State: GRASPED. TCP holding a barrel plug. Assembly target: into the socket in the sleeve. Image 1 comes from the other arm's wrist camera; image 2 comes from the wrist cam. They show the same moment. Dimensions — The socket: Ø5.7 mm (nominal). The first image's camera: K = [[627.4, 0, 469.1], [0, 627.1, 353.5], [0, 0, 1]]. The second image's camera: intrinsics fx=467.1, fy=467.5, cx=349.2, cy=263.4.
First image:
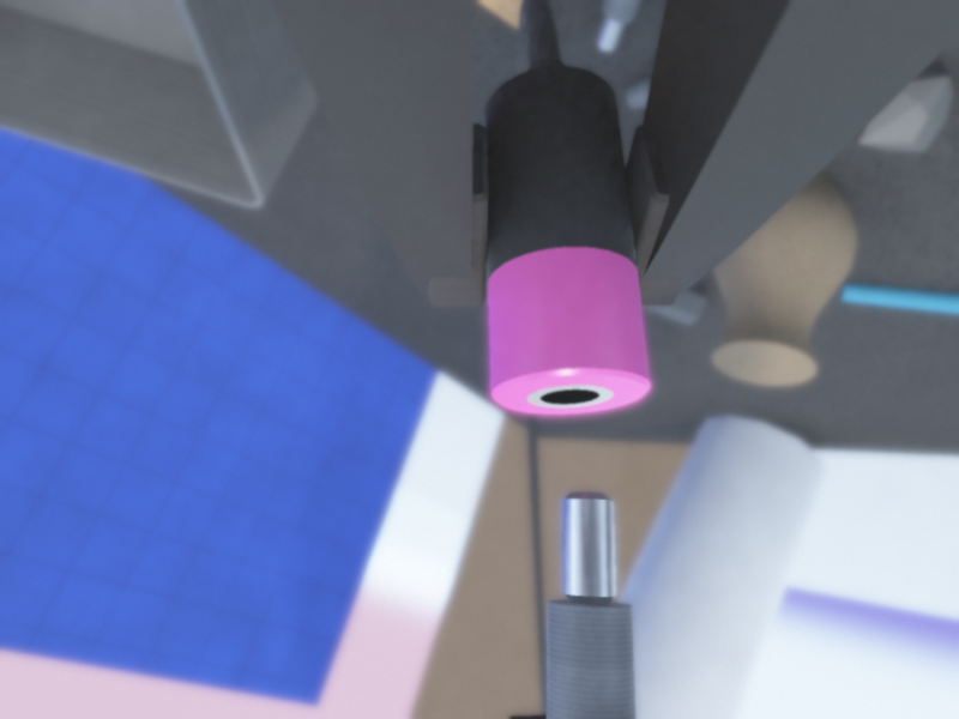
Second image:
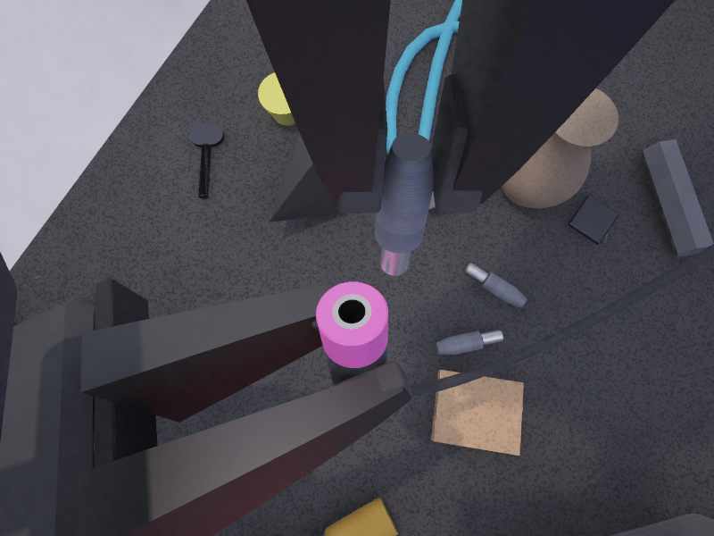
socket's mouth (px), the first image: [569, 396]
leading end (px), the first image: [587, 492]
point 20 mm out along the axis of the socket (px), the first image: [585, 622]
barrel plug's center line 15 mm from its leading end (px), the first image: [590, 645]
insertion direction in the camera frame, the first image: [-0.02, -0.94, 0.33]
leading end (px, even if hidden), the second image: [394, 265]
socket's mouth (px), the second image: [351, 311]
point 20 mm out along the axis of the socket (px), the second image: [345, 255]
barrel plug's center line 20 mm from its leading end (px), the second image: [403, 201]
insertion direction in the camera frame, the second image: [0.06, 0.56, 0.82]
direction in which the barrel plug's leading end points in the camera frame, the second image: [0.00, 0.53, 0.85]
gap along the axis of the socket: 7.9 mm
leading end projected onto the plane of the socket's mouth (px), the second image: [393, 286]
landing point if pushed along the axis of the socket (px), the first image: [581, 420]
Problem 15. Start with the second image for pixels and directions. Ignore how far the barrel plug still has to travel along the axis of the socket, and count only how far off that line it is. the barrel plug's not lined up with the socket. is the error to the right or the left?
to the right
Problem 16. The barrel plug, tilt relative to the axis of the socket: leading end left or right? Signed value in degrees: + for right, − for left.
-3.3
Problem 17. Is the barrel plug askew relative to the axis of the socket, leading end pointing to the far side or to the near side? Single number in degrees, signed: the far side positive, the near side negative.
2.2
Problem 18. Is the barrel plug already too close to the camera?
No
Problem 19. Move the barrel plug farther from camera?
No
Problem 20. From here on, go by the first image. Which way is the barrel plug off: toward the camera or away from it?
Away from the camera, 10.5 mm.
